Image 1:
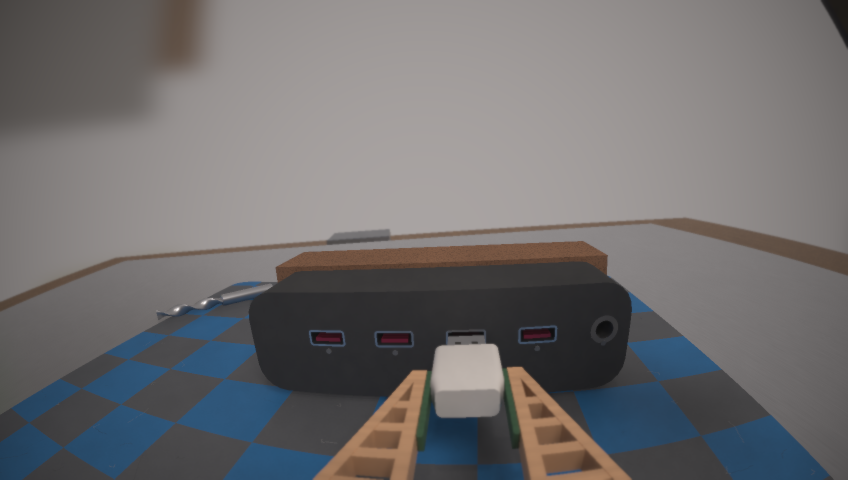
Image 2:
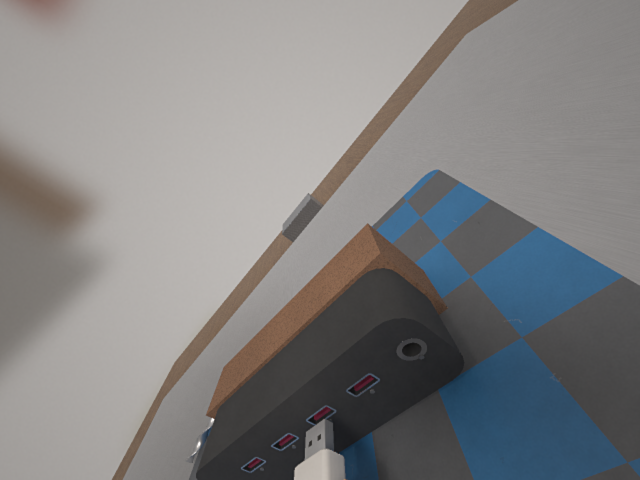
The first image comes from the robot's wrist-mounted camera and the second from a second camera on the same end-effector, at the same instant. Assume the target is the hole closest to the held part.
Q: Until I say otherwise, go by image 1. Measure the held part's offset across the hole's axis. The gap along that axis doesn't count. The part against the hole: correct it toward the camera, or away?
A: away

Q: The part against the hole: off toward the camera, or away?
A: toward the camera

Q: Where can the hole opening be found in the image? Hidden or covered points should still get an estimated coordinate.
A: (466, 338)

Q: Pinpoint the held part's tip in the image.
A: (466, 341)

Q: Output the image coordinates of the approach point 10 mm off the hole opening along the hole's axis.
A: (466, 351)

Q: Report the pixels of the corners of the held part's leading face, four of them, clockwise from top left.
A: (448, 336), (484, 334), (484, 347), (448, 348)

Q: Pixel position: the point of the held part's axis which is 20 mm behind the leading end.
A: (467, 371)

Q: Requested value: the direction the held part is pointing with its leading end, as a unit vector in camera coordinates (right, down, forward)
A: [0.09, -0.19, 0.98]

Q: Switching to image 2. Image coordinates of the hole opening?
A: (320, 415)

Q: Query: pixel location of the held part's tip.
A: (319, 427)

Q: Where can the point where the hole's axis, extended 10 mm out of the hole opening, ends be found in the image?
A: (321, 442)

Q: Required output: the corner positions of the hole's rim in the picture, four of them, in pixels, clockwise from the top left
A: (307, 420), (326, 406), (335, 411), (315, 424)

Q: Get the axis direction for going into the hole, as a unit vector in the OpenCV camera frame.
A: [0.00, -0.43, 0.90]

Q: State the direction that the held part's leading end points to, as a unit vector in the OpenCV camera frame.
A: [0.00, -0.43, 0.90]

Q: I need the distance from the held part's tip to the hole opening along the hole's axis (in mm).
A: 5.0

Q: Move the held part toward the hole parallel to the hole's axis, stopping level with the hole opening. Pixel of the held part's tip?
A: (319, 414)

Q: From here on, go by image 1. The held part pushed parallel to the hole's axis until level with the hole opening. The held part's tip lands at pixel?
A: (466, 335)

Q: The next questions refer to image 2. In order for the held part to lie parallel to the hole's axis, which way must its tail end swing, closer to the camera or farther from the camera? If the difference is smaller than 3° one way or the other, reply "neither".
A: neither
